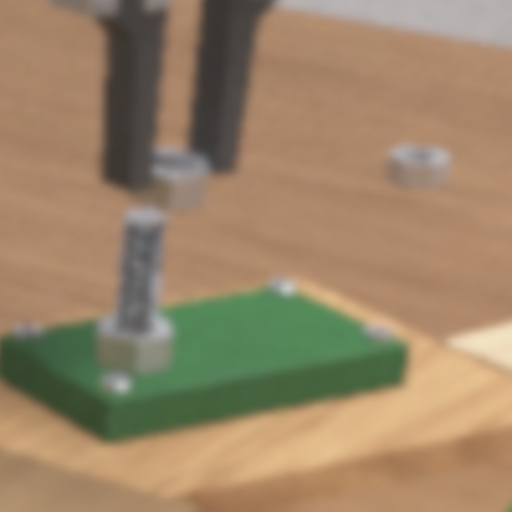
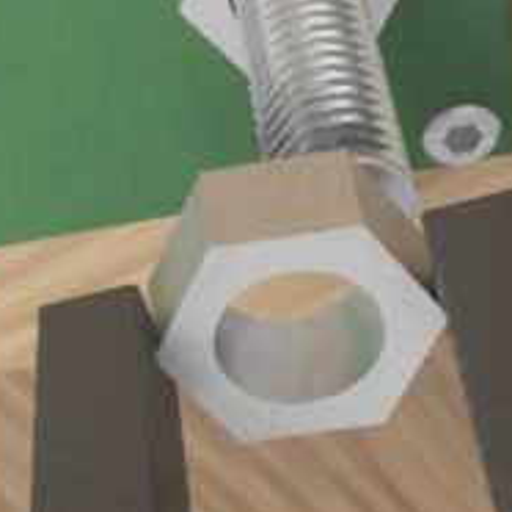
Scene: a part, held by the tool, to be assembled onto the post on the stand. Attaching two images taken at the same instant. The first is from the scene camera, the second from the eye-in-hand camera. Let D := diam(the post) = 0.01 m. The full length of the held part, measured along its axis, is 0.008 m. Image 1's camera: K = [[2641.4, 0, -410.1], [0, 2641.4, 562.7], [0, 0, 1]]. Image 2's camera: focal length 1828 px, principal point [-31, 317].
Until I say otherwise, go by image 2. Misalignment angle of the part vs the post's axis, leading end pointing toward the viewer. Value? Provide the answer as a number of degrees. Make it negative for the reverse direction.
-7
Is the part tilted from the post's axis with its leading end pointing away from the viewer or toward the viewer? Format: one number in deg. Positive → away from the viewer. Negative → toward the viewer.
7
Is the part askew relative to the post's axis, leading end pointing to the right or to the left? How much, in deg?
0°
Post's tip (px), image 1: [145, 216]
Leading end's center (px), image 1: [164, 197]
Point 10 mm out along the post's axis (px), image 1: [148, 173]
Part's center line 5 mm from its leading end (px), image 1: [168, 177]
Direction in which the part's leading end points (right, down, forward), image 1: [-0.05, 0.86, 0.52]
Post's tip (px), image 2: [346, 214]
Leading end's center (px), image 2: [286, 257]
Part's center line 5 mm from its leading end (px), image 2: [293, 304]
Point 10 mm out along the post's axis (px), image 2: [369, 318]
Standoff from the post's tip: 0.0038 m
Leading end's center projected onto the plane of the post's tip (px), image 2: [279, 218]
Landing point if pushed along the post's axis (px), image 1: [163, 214]
